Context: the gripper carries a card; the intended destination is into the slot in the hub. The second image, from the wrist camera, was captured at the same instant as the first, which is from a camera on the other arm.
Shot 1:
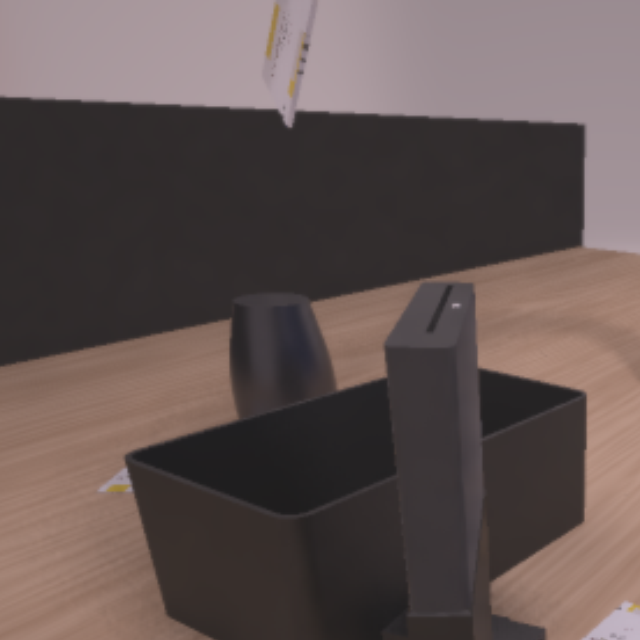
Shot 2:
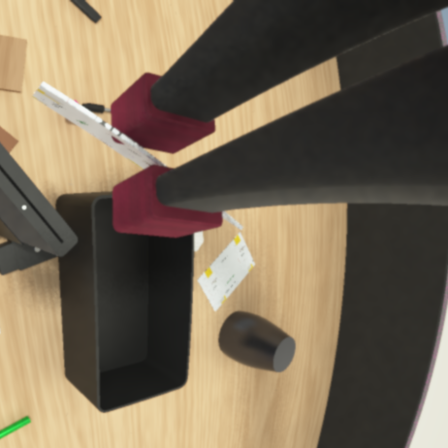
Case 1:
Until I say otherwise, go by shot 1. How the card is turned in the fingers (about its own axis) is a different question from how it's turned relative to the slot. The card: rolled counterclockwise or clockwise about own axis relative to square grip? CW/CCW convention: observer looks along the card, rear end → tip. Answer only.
clockwise

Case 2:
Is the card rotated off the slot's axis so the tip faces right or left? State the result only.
left

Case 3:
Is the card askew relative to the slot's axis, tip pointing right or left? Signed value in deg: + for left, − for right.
20

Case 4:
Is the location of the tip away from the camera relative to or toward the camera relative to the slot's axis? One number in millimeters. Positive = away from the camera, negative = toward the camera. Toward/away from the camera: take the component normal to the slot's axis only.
-10

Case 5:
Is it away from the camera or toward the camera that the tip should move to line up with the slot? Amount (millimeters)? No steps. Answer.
10 mm away

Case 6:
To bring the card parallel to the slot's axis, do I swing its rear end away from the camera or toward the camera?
away

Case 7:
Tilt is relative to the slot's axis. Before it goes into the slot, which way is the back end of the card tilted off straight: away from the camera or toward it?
The back end is tilted 6° toward the camera.

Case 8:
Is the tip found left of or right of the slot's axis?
left

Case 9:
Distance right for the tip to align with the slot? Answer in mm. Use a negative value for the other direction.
30

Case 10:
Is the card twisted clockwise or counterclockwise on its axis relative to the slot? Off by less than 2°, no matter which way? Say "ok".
counterclockwise

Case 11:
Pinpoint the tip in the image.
(274, 99)

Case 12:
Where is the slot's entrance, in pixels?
(441, 306)

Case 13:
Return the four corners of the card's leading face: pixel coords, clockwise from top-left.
(261, 77), (266, 78), (290, 127), (285, 125)

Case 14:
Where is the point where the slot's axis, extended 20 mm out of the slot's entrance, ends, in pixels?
(435, 217)

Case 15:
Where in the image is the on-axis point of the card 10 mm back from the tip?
(285, 43)

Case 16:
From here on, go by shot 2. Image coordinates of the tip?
(89, 132)

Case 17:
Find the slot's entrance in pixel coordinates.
(29, 202)

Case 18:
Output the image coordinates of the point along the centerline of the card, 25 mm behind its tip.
(100, 136)

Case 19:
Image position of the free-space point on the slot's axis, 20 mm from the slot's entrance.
(43, 203)

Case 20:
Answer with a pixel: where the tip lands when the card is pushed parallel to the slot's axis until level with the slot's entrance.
(50, 142)

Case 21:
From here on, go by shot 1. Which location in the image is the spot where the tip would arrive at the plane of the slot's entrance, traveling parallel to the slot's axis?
(306, 317)

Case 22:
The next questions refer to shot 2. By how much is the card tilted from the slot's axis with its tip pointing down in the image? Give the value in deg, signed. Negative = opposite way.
-9

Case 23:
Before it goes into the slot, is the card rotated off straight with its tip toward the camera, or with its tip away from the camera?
It's rotated with its tip away from the camera.

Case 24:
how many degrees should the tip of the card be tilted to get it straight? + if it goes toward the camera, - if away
+19°
